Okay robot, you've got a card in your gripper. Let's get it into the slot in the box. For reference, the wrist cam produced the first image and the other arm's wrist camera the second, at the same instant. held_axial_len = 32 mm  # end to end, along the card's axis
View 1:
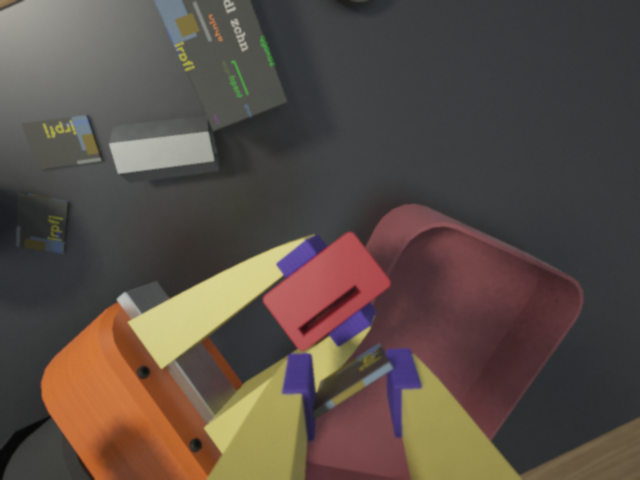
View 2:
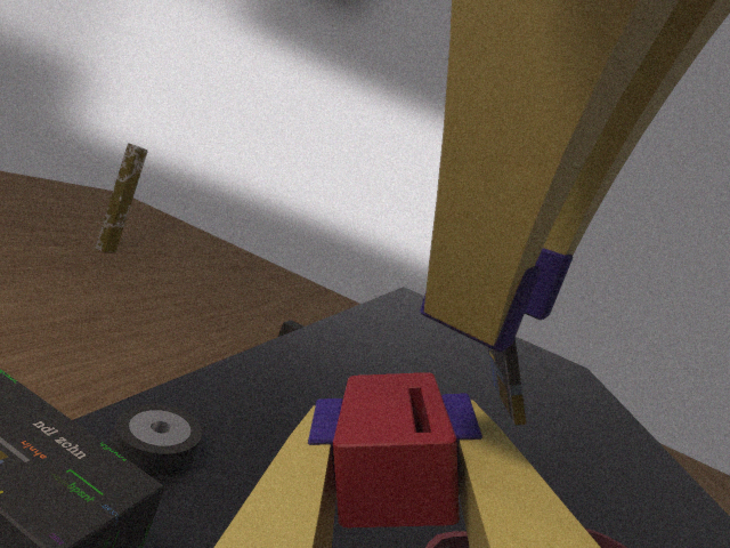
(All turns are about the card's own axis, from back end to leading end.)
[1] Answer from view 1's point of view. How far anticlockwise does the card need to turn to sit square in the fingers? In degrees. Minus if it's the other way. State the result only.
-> -29

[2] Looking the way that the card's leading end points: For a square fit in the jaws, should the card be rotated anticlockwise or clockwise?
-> Clockwise
